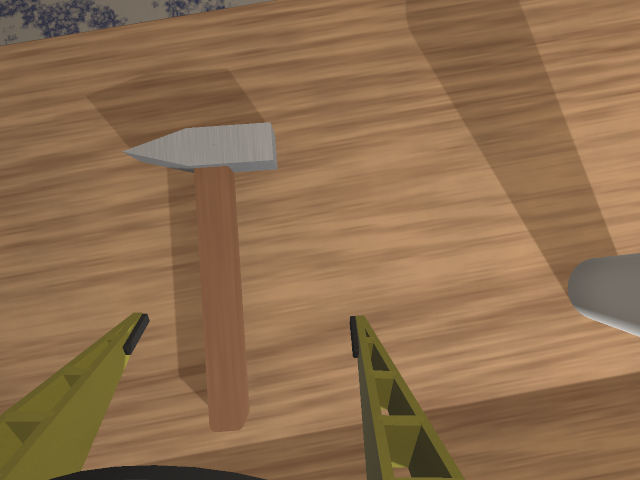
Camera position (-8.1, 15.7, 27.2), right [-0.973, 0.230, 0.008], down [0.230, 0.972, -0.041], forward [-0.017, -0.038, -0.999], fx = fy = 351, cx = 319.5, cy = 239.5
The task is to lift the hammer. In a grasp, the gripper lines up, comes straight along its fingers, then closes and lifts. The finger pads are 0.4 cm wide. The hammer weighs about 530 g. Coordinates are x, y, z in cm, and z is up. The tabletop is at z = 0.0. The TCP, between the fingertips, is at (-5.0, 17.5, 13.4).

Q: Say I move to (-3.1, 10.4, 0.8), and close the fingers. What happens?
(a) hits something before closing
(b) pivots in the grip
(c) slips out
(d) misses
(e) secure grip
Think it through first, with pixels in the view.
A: Open fingertips: (184, 201) and (288, 203)
Their height above the table: 0.8 cm
Way in: clear.
The fingers overlap it by 1.6 cm from their tips.
Width at the pads: 2.7 cm
Once gripped, the pads press on it about 15° from head-on.
Weight: about 530 g
Center of mass: (217, 166)
That's more twist than the pads can resist.
Answer: b

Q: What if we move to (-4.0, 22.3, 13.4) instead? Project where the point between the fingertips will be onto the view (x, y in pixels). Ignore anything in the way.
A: (253, 448)

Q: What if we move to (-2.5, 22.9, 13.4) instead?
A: (217, 472)
